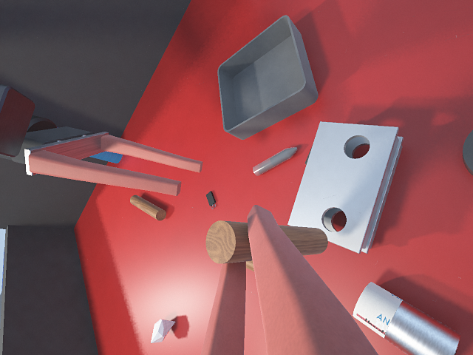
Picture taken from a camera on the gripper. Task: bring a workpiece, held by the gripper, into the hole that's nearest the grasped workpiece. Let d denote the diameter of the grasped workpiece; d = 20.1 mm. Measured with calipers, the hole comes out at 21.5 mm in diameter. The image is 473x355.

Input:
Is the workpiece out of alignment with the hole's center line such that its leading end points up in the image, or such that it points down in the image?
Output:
Up
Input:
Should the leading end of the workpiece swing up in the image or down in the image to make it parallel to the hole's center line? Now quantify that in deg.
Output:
Down, 2 deg
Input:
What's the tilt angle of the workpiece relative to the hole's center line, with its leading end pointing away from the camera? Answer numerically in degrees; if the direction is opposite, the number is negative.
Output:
-1
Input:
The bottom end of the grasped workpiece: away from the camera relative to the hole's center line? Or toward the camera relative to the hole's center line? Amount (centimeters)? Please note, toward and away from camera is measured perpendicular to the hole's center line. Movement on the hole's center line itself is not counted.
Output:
Away, 0.24 cm
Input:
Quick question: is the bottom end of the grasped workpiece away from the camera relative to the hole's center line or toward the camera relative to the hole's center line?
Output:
Away
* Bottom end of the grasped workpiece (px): x=315, y=240
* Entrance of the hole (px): x=333, y=219
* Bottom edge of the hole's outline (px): x=332, y=232
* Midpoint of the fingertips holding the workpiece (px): x=246, y=238
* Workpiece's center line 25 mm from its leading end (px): x=300, y=241
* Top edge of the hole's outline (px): x=334, y=207
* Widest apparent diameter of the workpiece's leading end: 27 px
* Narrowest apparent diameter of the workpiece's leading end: 24 px
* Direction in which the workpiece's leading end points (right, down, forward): [0.66, 0.18, 0.73]
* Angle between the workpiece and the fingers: 46 deg
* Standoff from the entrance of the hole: 2.74 cm
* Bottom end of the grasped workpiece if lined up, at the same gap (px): x=321, y=216
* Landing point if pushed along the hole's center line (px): x=328, y=241
